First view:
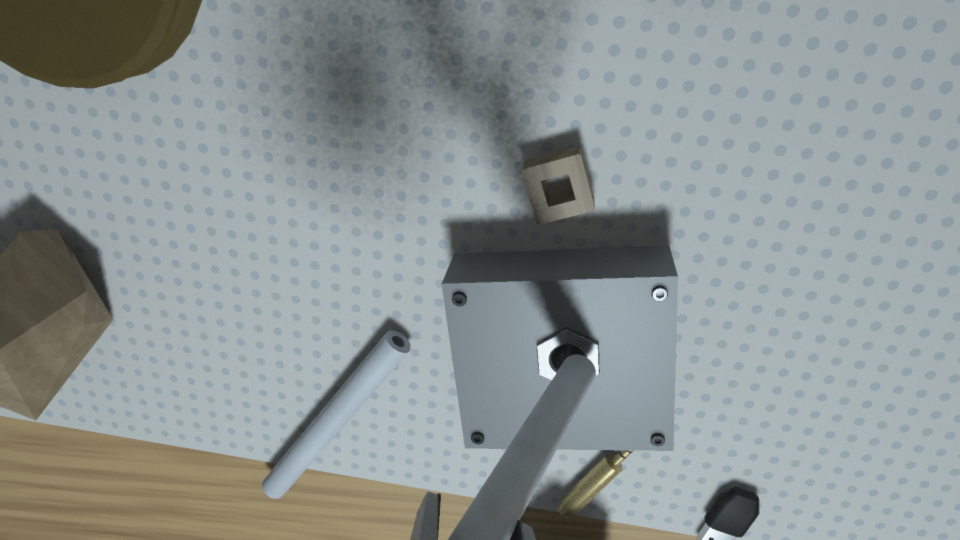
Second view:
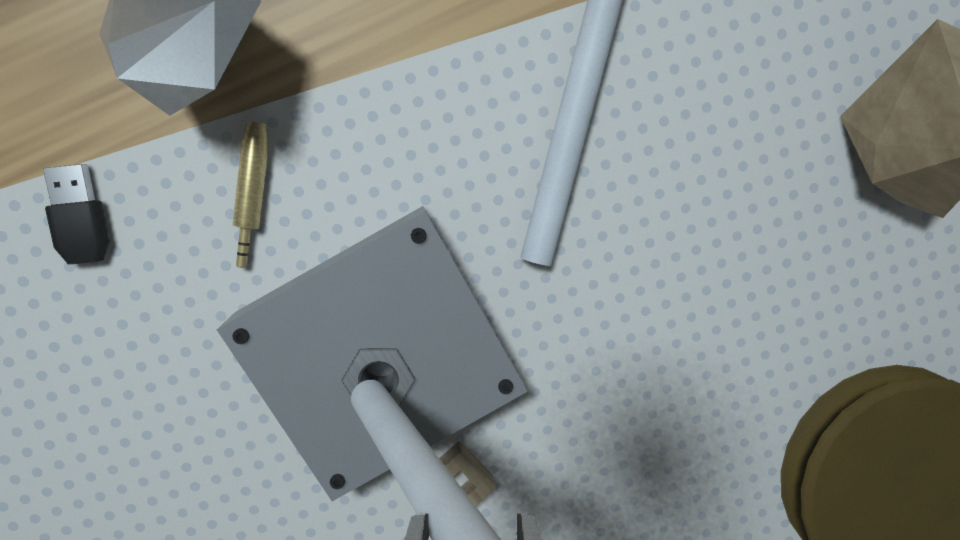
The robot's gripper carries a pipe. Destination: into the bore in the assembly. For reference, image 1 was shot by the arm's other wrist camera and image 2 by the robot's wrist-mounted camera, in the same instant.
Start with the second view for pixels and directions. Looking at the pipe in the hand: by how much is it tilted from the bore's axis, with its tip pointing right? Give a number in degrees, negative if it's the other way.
-16
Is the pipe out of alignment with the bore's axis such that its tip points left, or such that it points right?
Left
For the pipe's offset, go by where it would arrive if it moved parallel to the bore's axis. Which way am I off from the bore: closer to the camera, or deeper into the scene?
Deeper into the scene.
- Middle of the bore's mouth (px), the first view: (568, 360)
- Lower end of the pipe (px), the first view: (578, 370)
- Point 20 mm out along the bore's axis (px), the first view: (566, 396)
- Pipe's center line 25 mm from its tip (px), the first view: (557, 407)
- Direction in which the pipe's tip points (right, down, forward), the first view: [0.39, -0.31, 0.87]
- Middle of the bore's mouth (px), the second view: (378, 380)
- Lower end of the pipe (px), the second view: (368, 397)
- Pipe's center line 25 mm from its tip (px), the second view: (389, 427)
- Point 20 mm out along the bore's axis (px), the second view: (375, 403)
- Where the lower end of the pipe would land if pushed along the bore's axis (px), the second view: (370, 388)
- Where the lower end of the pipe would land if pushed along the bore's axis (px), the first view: (579, 357)
